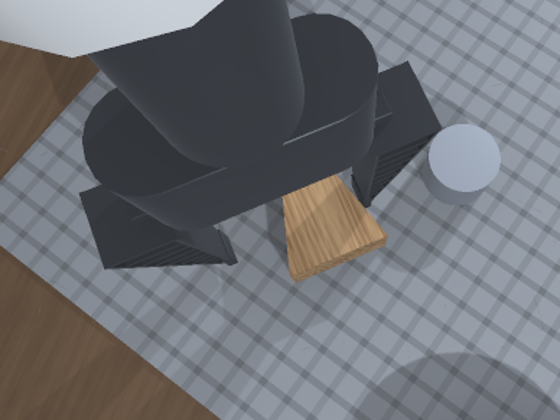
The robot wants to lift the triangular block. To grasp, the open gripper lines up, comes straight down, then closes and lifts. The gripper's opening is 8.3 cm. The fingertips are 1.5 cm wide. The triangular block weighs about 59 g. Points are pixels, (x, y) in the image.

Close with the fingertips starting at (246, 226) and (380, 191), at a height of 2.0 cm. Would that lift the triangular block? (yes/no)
yes
